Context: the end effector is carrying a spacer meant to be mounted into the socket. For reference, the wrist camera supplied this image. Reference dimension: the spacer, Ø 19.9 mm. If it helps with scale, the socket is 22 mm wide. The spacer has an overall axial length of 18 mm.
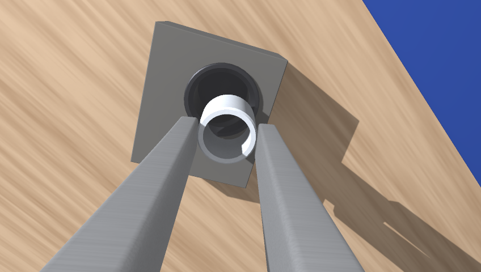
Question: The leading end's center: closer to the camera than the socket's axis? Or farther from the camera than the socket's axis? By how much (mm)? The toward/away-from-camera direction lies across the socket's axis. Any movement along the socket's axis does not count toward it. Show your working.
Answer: Leading end at [228, 120], socket at [221, 101]
Gap along the axis ≈ 3.4 mm
Pushed straight in, it lands at [228, 117]
Its miss has a component of 15.6 px farther from the camera
Scale that way ≈ 2.5 px/mm
Offset = 15.6 / 2.5 = 6.2 mm
Answer: 6.2 mm farther
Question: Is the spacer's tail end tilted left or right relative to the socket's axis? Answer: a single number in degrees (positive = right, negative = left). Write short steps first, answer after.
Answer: Leading end at [228, 120]
10 mm back along its center line: [227, 129]
If it were straight, that would be at [228, 129]
The difference has a component of 0.6 px left
At about 2.88 px/mm, that's 0.6 / 2.88 = 0.2 mm
Its tail end leans asin(0.2 / 10) = 1° that way, so its leading end points right
Answer: -1
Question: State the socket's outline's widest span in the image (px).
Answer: 58
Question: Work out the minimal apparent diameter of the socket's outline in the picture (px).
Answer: 56
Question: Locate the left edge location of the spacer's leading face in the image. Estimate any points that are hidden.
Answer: [201, 118]
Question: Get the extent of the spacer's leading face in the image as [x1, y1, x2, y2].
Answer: [202, 94, 254, 144]
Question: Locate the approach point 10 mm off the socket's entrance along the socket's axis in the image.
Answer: [221, 108]
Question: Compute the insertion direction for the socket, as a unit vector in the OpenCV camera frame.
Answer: [-0.03, -0.36, 0.93]
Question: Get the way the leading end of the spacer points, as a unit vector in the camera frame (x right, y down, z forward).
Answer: [-0.01, -0.36, 0.93]
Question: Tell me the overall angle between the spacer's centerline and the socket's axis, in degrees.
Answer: 1
